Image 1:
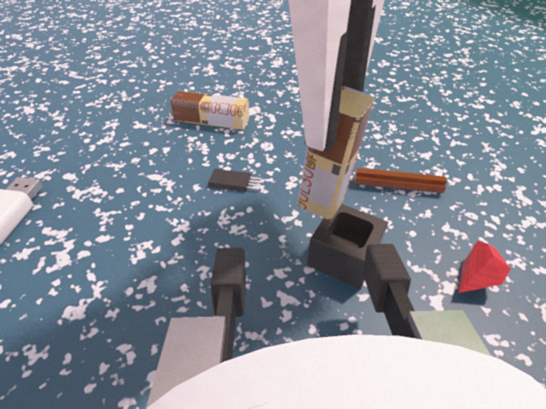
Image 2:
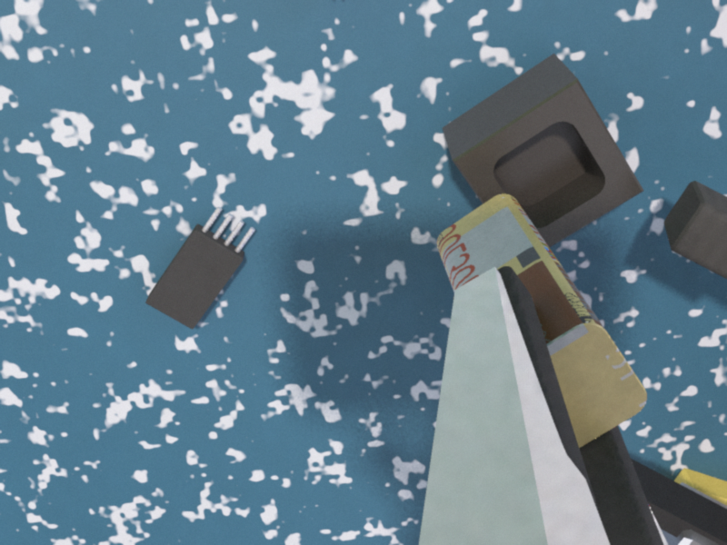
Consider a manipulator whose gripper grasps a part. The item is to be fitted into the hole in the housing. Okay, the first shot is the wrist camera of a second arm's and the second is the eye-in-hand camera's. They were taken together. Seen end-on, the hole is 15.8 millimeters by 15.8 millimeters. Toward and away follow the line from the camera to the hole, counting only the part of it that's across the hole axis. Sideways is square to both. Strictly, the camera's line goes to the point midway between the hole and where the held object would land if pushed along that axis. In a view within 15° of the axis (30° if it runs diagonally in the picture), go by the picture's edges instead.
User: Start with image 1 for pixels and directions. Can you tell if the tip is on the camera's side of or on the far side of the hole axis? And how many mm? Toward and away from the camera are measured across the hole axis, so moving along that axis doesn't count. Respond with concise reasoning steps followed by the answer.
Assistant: Image 1: tip at [320, 201], hole at [350, 229]
Image 2: tip at [492, 247], hole at [549, 176]
Let g be the gap along the axis, d the offset away from image 1's camera, and s the offset to the right in image 1
s ≈ -13.6 mm
In image 1 it looks 8.0 mm out along the axis: 0.67 g + 0.74 d + 0.05 s = 8.0
In image 2 it looks 5.5 mm out along the axis: 0.42 g - 0.87 d - 0.27 s = 5.5
Solving: g = 10.0 mm, d = 2.7 mm
Final answer: 2.7 mm to the far side
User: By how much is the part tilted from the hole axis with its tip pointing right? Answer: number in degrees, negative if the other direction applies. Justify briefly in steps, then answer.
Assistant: Tip at [320, 201]
30 mm back along its center line: [335, 139]
If it were straight, that would be at [329, 138]
The difference has a component of 6.6 px right
At about 2.99 px/mm, that's 6.6 / 2.99 = 2.2 mm
Its back end leans asin(2.2 / 30) = 4° that way, so its tip points left
Final answer: -4
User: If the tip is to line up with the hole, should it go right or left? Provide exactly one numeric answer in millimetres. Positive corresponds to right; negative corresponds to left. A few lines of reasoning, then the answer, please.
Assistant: Tip at [320, 201], hole at [350, 229]
Gap along the axis ≈ 9.8 mm
Pushed straight in, it lands at [318, 218]
Its miss has a component of 33.8 px left
Scale that way ≈ 2.49 px/mm
Offset = 33.8 / 2.49 = 13.6 mm
Final answer: 13.6
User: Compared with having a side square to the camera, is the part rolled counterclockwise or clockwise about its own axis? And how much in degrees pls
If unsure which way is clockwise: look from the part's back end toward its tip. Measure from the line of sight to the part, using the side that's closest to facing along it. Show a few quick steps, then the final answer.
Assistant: Across its tip, its midline runs from [303, 193] to [338, 209]
Square to the camera, that would run from [301, 196] to [339, 205]
So it's rolled about 15° clockwise
Final answer: 15 deg clockwise
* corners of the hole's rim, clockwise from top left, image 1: [339, 210], [375, 223], [362, 250], [324, 234]
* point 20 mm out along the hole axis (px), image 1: [359, 193]
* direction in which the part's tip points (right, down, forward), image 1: [-0.08, 0.69, 0.72]
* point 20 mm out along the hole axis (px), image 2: [577, 224]
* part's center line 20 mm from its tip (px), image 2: [520, 300]
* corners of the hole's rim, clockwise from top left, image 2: [486, 166], [567, 114], [611, 186], [532, 234]
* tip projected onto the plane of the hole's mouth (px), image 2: [484, 223]
